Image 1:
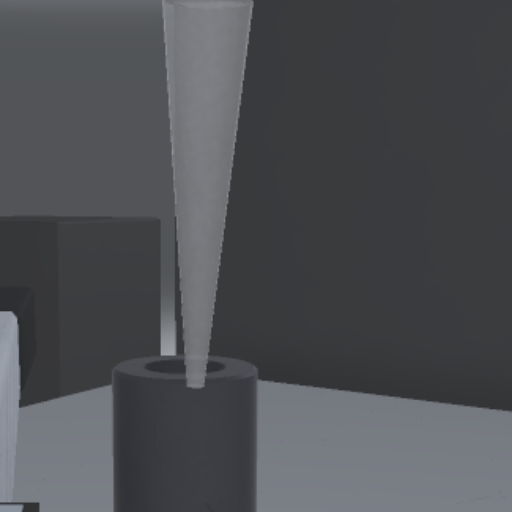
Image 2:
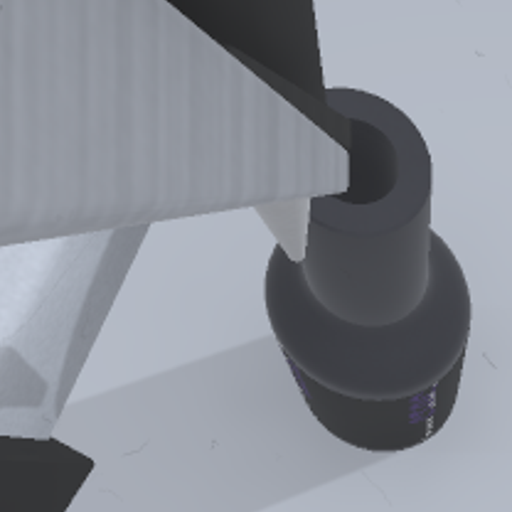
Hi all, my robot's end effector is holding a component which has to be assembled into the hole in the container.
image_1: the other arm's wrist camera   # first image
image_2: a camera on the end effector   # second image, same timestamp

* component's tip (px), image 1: (195, 386)
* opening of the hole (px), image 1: (184, 366)
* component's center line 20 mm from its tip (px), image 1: (201, 182)
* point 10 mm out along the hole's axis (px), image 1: (184, 276)
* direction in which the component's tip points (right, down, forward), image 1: [-0.02, 0.99, 0.16]
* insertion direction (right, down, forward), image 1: [0.01, 0.99, 0.14]
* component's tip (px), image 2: (296, 253)
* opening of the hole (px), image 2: (353, 161)
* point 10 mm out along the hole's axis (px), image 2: (348, 121)
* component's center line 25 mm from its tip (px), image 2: (272, 169)
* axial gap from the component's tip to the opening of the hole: 0.2 mm
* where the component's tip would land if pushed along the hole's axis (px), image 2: (296, 254)
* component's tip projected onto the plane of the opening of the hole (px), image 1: (195, 387)
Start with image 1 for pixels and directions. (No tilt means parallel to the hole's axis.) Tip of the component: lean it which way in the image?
Right
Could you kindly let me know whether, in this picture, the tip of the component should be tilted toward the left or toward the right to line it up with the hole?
The tip should be tilted toward the right.
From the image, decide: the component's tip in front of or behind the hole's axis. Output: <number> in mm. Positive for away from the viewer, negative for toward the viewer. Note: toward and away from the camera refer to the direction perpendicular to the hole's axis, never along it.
-12.2
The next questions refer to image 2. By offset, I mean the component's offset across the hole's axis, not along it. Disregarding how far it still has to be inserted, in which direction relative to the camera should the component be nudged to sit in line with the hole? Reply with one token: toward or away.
away
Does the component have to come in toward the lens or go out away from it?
out
